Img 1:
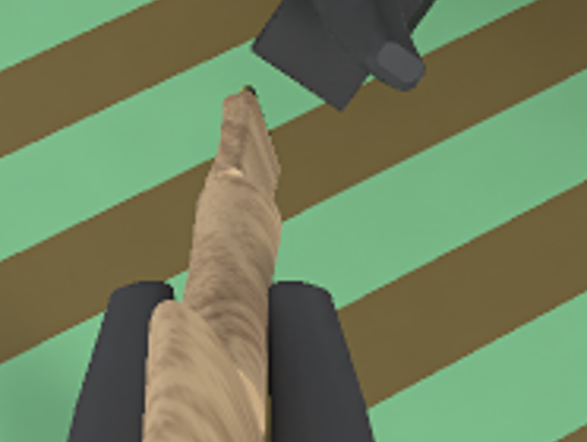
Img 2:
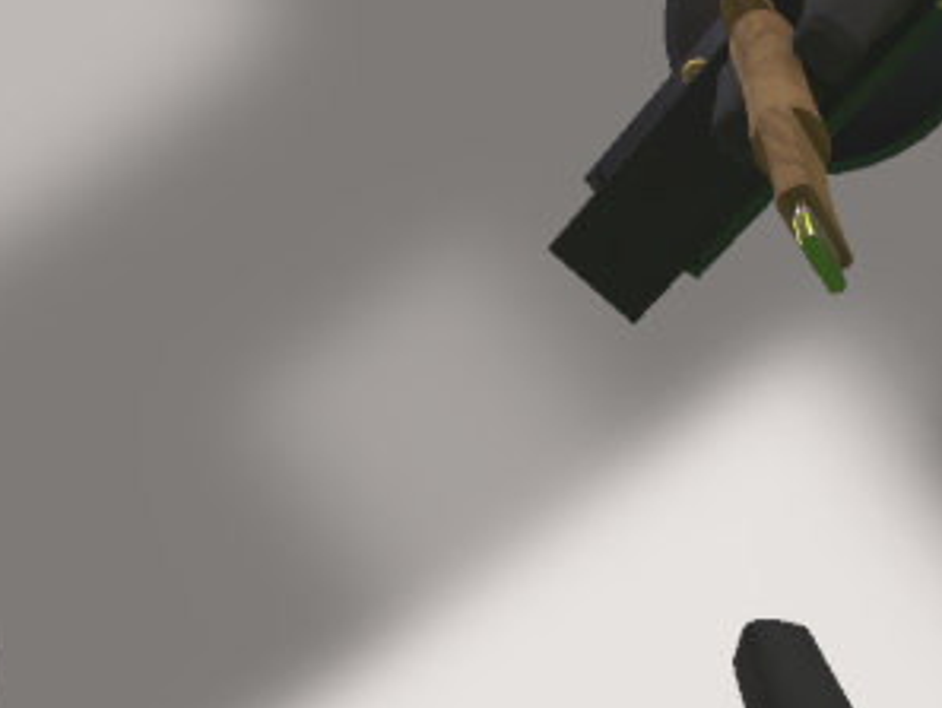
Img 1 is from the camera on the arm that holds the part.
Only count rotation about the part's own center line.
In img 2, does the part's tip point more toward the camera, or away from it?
toward

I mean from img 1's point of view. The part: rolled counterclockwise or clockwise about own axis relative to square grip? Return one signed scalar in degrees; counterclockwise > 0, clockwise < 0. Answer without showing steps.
+18
